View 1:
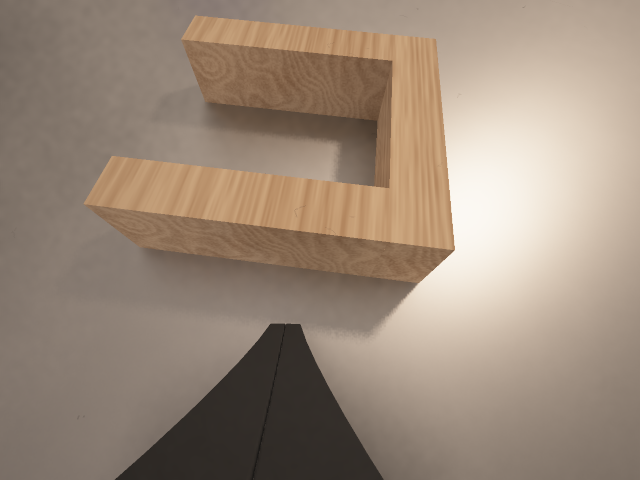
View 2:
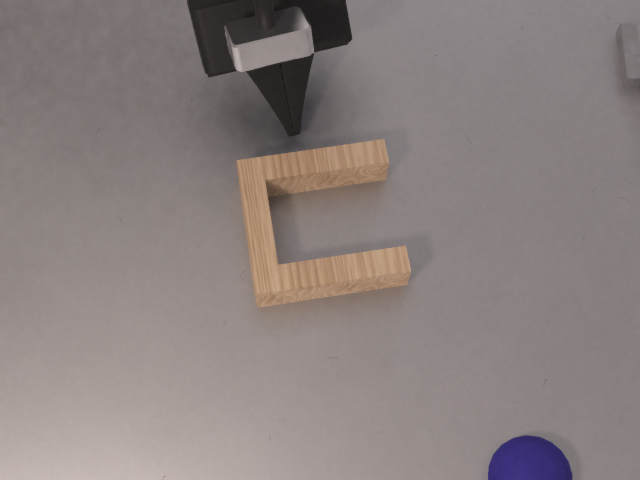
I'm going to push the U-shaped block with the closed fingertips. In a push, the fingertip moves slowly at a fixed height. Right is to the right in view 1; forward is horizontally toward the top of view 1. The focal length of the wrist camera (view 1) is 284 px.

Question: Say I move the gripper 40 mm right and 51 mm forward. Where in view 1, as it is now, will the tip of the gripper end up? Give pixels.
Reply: (383, 208)

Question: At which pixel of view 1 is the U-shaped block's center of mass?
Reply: (321, 139)

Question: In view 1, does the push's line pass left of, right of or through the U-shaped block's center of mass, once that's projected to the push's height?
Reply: Right of it

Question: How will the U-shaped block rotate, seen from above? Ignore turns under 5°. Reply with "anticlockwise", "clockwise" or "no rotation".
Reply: anticlockwise
